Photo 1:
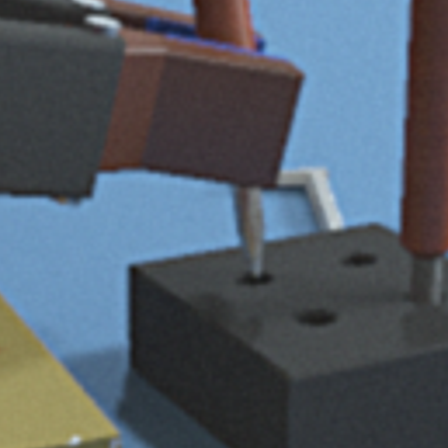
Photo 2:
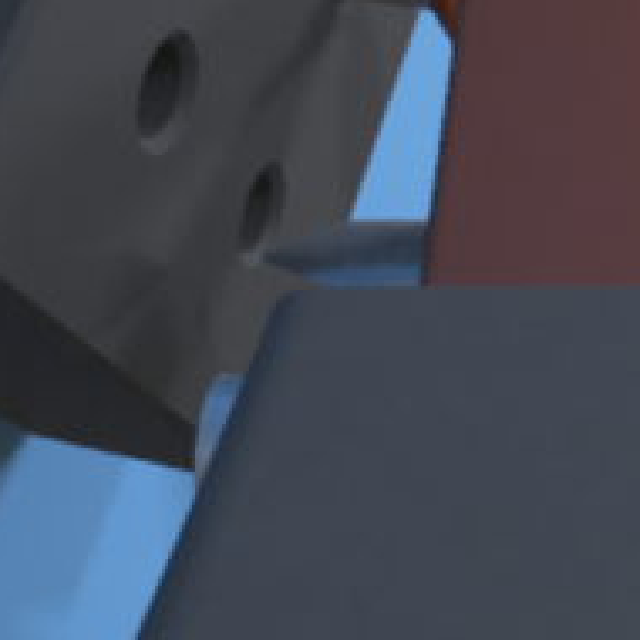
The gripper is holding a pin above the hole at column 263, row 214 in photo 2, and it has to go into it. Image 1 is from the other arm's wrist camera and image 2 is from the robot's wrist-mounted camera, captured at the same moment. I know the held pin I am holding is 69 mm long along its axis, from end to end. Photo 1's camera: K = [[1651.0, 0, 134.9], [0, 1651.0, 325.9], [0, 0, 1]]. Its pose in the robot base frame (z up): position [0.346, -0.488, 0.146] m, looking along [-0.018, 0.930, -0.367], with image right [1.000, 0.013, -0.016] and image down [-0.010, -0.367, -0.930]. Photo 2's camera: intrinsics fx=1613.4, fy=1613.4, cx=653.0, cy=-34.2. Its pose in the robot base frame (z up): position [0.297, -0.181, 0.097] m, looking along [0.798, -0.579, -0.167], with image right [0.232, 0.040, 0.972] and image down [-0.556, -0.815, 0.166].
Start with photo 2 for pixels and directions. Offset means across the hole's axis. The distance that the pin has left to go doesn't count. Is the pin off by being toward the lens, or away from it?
Toward the lens, 9.7 mm.
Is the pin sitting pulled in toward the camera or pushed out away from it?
Pulled in toward the camera, 9.7 mm.
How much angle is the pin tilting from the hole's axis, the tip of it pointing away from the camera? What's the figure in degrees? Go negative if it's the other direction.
21
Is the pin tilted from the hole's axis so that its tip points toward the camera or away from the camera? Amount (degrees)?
21° away
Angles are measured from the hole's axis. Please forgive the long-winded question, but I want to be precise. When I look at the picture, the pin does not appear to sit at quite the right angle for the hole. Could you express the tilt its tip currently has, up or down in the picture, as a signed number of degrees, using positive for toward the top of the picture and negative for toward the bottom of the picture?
-9°
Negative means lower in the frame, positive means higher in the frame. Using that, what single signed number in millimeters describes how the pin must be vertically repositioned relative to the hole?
+2.5 mm
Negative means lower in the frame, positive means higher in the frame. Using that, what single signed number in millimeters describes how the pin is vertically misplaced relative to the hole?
-2.5 mm
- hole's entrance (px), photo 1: x=315, y=317
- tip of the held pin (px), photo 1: x=257, y=275
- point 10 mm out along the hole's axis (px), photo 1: x=316, y=253
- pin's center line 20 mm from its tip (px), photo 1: x=239, y=144
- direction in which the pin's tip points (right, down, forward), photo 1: [0.13, 0.99, 0.00]
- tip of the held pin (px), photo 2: x=266, y=256
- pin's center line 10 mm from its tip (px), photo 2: x=400, y=257
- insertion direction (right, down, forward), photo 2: [-0.97, -0.17, 0.17]
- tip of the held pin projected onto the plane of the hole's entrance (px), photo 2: x=195, y=241
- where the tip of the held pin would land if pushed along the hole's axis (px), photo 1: x=256, y=304
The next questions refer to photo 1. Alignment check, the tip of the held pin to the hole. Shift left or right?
right
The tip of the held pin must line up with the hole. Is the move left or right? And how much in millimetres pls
8.8 mm right
